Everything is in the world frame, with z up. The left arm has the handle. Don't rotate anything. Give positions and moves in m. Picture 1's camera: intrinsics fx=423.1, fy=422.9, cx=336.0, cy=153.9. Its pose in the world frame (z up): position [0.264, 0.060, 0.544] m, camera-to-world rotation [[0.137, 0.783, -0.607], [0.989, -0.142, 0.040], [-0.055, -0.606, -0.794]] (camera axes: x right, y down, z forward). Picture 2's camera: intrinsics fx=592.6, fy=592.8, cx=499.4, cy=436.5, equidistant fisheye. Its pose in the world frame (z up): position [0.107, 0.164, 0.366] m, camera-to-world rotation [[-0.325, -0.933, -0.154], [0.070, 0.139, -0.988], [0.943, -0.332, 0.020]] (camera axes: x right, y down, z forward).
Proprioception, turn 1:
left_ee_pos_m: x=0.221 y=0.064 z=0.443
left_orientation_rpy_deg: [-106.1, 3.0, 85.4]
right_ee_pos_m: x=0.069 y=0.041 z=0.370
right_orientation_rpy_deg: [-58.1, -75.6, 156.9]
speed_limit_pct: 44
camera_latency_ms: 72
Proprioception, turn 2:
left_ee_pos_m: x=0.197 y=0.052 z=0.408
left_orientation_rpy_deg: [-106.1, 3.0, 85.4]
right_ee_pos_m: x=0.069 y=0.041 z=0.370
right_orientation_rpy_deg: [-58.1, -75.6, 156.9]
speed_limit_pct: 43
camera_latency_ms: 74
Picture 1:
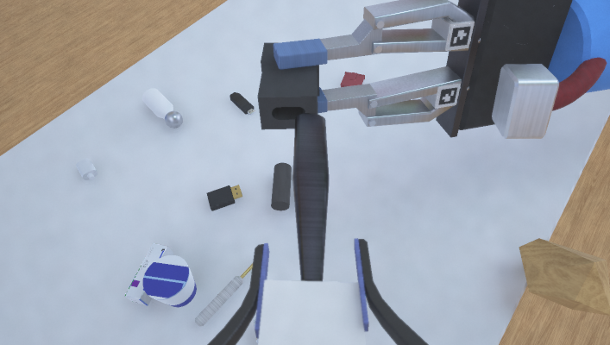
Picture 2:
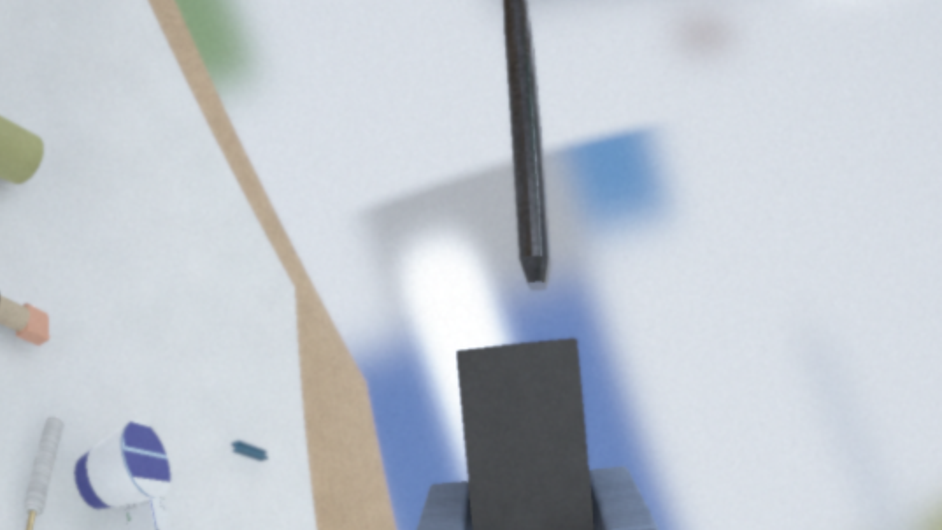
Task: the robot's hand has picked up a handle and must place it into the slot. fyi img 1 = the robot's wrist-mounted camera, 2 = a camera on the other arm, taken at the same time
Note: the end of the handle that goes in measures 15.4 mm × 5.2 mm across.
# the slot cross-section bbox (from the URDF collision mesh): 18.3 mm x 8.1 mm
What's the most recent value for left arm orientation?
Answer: [-106.1, 3.0, 85.4]
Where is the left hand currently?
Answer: x=0.197 y=0.052 z=0.408
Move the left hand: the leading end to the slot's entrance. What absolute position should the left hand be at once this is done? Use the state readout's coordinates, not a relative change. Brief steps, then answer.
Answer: Now at x=0.197 y=0.052 z=0.408
Move by x=-0.010 y=-0.011 z=-0.006
x: 0.197 - 0.010 = 0.187
y: 0.052 - 0.011 = 0.041
z: 0.408 - 0.006 = 0.402
So: x=0.187 y=0.041 z=0.402
